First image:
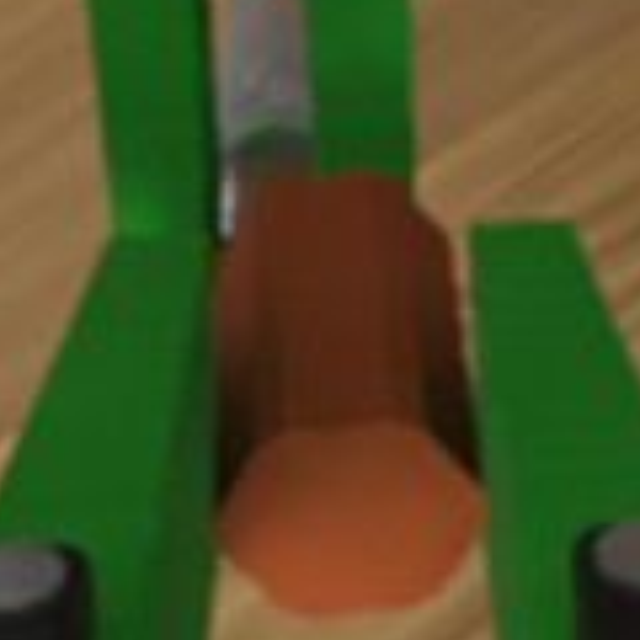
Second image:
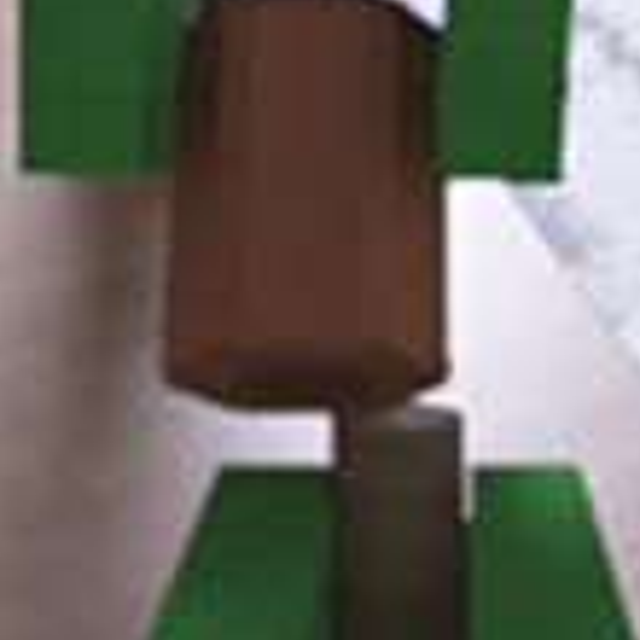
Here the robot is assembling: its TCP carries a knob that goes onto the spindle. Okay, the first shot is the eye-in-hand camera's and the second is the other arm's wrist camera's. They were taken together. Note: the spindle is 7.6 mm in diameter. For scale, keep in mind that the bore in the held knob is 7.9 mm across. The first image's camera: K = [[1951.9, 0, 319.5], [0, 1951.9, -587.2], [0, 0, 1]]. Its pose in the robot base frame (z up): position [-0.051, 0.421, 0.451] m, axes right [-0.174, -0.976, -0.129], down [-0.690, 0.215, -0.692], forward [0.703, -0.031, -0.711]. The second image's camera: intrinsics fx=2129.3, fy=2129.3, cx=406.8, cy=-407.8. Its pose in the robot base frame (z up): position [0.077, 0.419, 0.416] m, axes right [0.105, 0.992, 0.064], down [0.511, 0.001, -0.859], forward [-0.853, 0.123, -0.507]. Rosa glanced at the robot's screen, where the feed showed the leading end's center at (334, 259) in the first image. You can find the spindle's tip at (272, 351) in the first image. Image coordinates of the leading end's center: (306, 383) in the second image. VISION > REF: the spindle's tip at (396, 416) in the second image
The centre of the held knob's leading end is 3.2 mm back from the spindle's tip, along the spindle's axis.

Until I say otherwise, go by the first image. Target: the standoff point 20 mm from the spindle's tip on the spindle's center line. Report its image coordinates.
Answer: (268, 488)
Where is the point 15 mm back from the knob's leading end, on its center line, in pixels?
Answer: (346, 452)
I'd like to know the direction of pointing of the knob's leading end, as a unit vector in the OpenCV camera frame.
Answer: [-0.04, -0.35, 0.93]
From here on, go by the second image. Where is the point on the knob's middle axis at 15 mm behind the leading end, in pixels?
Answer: (312, 113)
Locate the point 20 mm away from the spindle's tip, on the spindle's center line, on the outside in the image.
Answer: (390, 52)
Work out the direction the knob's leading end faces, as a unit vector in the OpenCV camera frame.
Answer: [0.00, 0.82, -0.57]
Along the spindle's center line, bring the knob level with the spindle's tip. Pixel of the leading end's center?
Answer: (306, 446)
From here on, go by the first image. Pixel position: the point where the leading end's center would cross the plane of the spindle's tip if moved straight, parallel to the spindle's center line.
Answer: (333, 243)
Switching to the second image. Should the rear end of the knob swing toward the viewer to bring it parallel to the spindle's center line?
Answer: Yes
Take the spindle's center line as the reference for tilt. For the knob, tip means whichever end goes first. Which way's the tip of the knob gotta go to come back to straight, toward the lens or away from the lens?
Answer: Away
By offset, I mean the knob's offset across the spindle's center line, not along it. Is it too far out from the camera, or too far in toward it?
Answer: Too far in toward the camera, 6 mm.
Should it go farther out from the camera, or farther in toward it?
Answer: Farther out from the camera, 6 mm.
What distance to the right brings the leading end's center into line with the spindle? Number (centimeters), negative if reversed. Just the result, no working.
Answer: 0.5
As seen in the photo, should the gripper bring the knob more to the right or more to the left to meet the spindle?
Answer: It should bring it more to the right.
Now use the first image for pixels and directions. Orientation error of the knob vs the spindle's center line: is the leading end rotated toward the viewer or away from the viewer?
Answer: Toward
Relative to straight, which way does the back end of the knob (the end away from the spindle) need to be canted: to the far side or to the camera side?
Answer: Camera side
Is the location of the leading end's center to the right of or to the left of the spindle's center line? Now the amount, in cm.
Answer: Right, 0.4 cm
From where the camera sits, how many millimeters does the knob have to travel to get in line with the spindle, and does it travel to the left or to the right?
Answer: 4 mm, to the left
